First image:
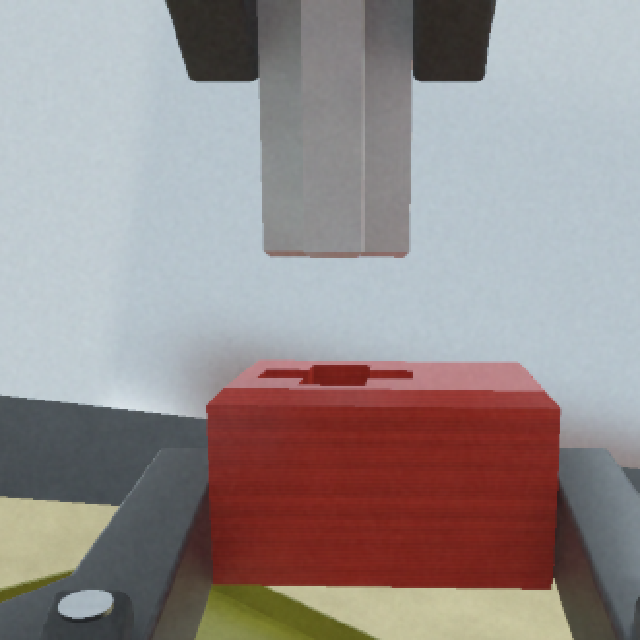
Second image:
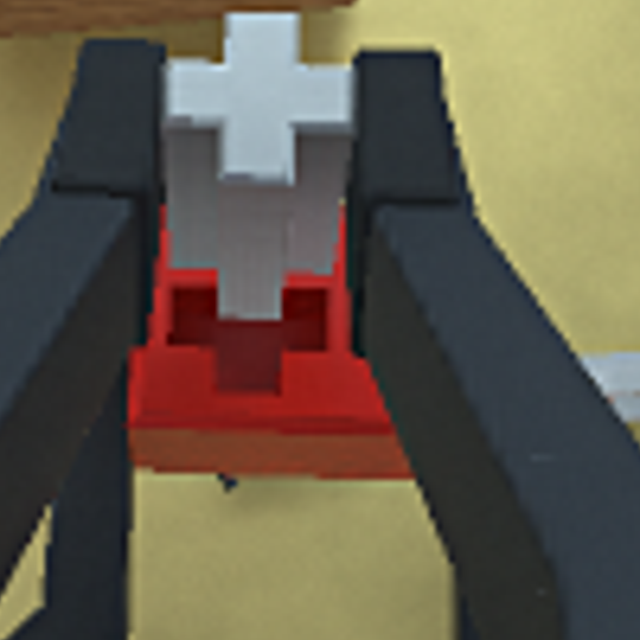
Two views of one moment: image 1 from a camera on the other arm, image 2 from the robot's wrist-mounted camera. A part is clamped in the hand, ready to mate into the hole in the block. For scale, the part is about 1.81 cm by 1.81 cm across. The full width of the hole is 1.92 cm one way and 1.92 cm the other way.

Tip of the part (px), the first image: (338, 256)
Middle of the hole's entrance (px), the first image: (337, 374)
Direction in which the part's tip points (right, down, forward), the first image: [-0.01, 0.97, 0.25]
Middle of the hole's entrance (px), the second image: (249, 317)
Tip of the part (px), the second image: (252, 245)
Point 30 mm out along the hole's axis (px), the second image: (253, 224)
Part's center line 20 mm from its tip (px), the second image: (255, 174)
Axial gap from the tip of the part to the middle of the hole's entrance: 14 mm
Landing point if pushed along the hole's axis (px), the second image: (250, 289)
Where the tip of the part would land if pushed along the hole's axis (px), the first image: (339, 370)
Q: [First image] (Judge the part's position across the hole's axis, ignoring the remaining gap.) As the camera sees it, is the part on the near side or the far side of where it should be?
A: the far side
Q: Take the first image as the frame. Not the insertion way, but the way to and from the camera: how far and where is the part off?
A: 4 mm too far from the camera
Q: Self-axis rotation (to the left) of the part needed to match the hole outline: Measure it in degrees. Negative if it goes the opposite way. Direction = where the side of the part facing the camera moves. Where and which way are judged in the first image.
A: 0
